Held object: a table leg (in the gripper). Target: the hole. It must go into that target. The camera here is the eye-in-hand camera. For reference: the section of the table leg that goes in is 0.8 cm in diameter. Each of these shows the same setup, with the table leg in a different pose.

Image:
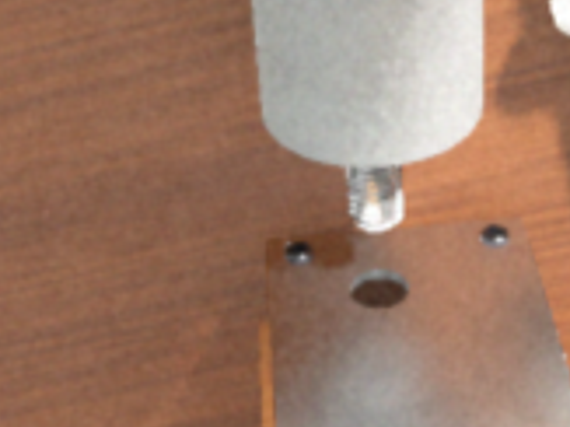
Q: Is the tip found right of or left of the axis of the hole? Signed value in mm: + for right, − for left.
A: 0
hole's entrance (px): (379, 288)
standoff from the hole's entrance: 15 mm

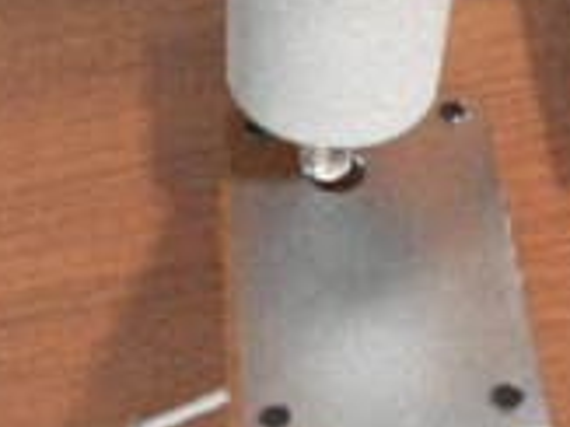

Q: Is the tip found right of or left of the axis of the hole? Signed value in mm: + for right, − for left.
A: -2
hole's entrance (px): (336, 171)
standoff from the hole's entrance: 3 mm

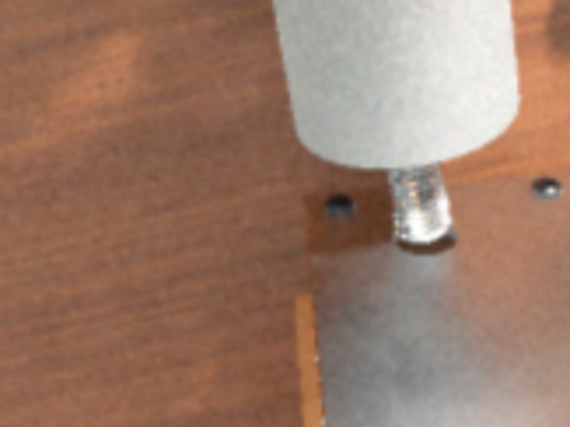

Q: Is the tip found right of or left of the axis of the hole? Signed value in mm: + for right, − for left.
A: 0
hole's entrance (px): (425, 237)
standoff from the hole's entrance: 2 mm

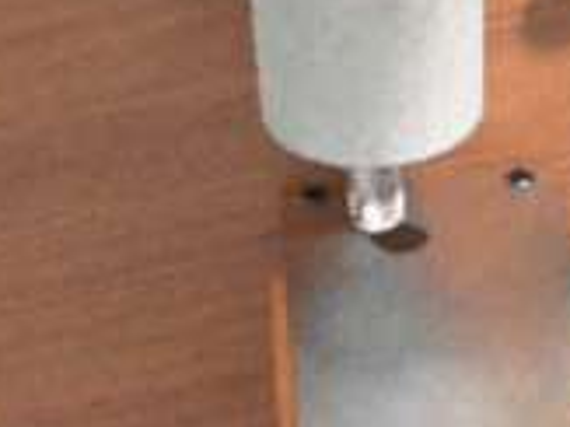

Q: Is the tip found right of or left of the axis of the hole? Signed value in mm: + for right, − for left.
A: -3
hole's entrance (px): (398, 233)
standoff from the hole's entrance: 2 mm

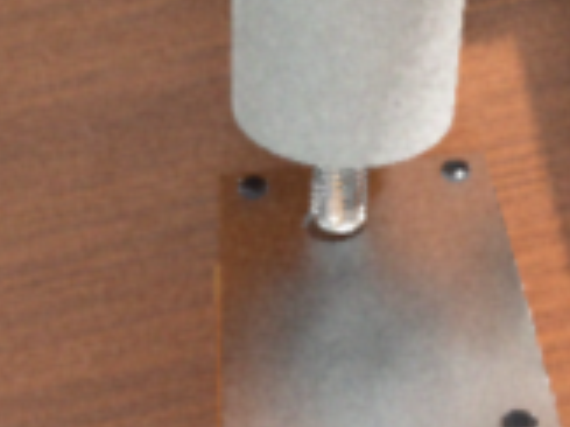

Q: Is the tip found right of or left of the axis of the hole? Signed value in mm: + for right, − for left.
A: 1
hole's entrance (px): (334, 222)
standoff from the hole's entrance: 2 mm

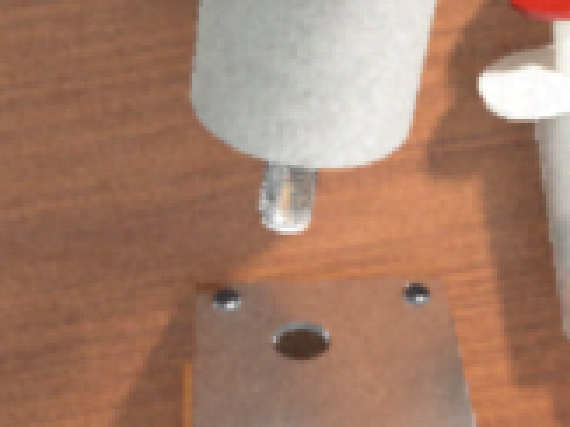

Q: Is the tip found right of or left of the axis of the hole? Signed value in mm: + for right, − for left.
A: -3
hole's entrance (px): (301, 340)
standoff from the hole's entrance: 27 mm

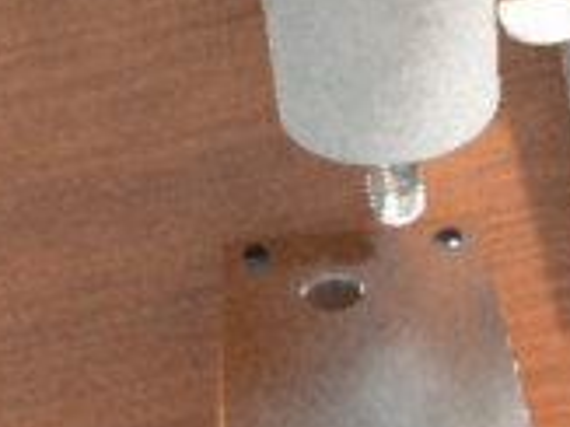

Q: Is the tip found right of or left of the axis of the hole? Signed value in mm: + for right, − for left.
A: 11
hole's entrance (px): (332, 291)
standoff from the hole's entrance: 16 mm

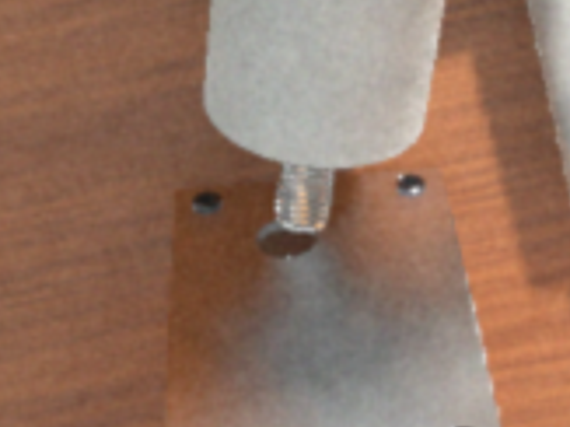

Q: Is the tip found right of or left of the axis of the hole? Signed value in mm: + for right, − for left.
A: 2
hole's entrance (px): (287, 238)
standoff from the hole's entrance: 4 mm
